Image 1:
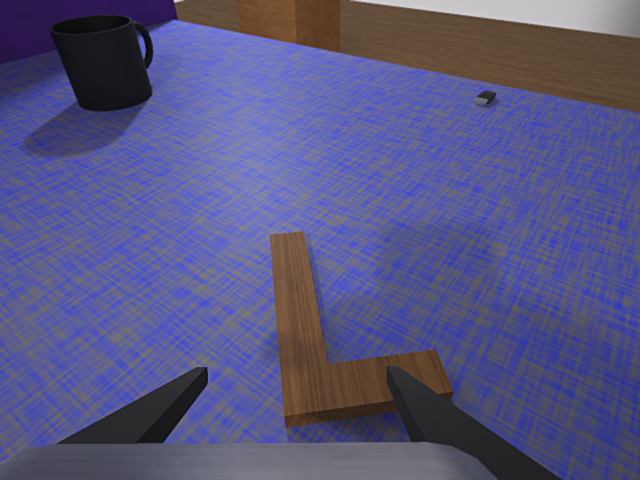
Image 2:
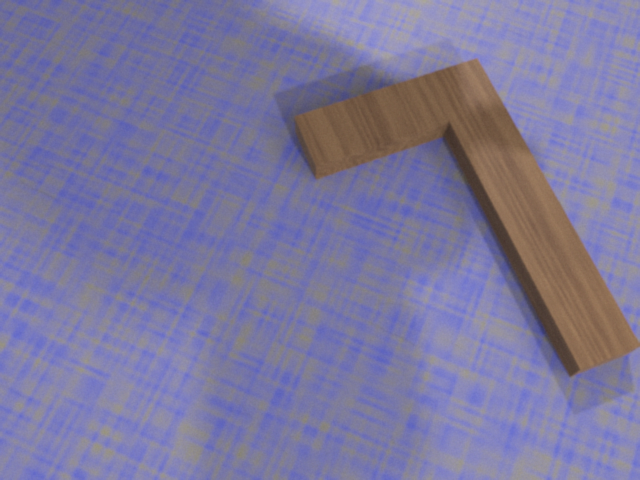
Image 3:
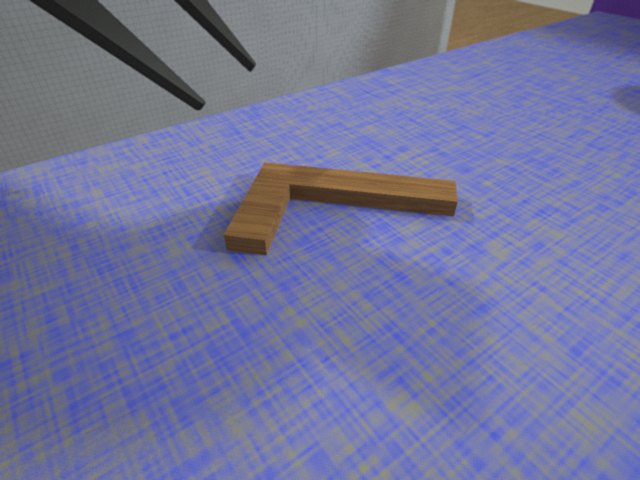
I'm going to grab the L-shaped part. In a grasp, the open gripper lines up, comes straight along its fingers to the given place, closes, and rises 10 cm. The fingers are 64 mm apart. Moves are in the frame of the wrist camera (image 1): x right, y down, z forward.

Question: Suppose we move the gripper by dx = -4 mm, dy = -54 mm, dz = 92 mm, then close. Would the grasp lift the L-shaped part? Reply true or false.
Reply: false
